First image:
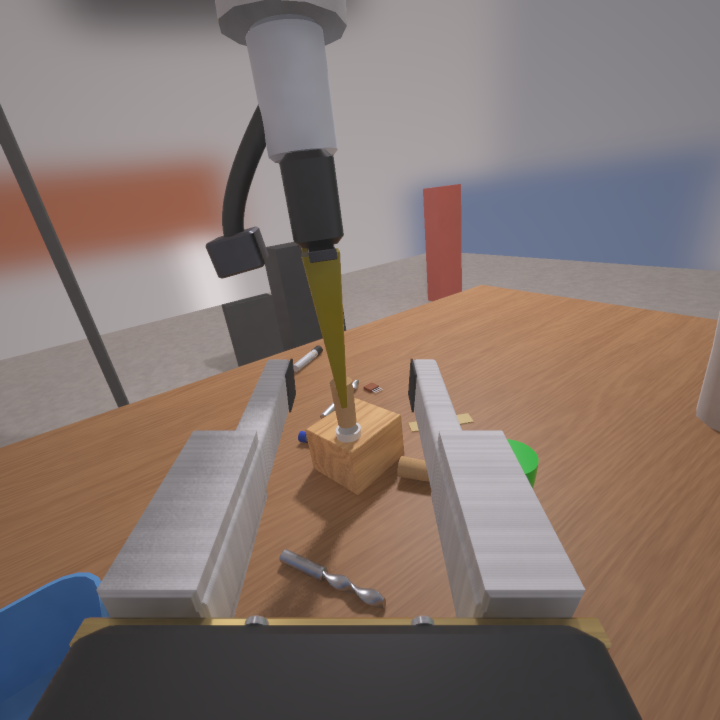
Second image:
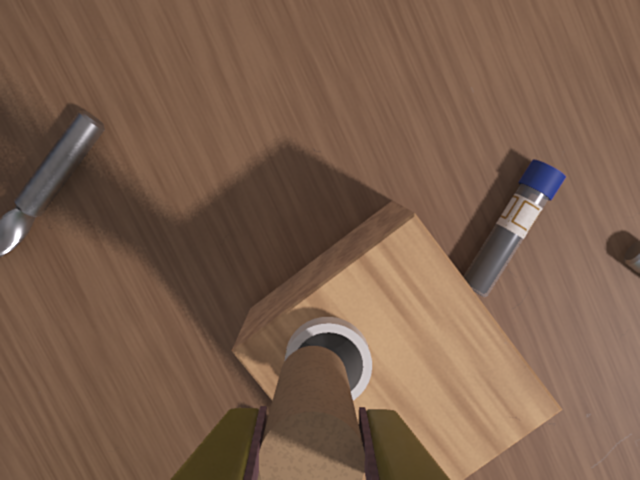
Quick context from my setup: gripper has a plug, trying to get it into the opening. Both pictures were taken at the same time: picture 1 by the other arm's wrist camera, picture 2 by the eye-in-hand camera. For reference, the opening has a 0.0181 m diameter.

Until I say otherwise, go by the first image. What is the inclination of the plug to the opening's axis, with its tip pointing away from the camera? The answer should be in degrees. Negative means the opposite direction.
0
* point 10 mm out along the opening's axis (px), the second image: (328, 380)
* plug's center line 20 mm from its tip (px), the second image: (312, 412)
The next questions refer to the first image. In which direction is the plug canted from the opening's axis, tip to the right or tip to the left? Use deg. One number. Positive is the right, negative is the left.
0
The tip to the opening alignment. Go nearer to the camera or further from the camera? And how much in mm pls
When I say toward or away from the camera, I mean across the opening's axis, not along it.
4 mm further
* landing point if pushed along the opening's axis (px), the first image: (348, 431)
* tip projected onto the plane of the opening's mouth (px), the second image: (313, 366)
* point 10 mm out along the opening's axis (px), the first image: (346, 419)
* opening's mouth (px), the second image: (328, 366)
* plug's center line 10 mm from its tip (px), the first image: (345, 413)
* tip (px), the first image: (347, 422)
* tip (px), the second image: (313, 378)
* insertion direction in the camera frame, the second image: [-0.01, -0.13, 0.99]
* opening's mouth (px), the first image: (348, 428)
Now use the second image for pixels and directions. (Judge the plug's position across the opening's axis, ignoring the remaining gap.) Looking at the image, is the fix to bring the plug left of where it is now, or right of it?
The fix is to bring it right.
